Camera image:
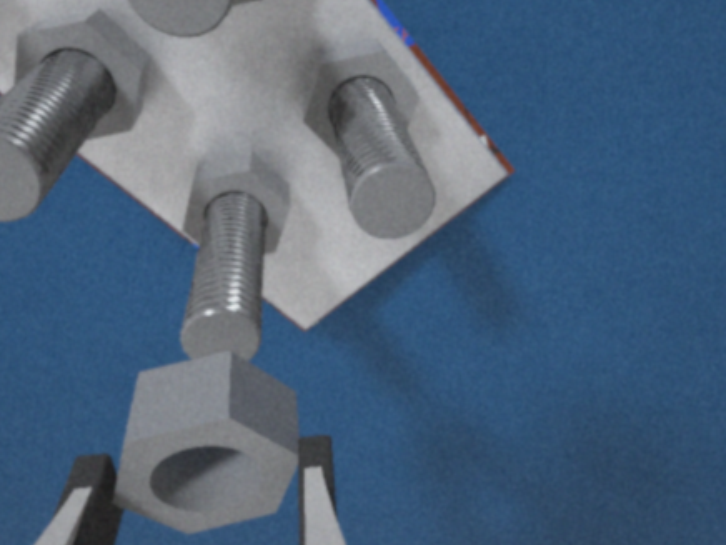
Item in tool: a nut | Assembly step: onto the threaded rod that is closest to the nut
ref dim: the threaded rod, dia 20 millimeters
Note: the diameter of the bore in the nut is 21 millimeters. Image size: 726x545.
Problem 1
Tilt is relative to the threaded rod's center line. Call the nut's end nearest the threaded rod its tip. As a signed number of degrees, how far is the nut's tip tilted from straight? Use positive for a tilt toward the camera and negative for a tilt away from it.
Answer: +3°
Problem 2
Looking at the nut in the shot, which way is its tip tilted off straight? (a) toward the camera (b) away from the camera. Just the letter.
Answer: a
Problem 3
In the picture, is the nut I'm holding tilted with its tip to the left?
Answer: Yes
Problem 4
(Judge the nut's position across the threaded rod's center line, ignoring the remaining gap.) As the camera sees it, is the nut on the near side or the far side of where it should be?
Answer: the near side
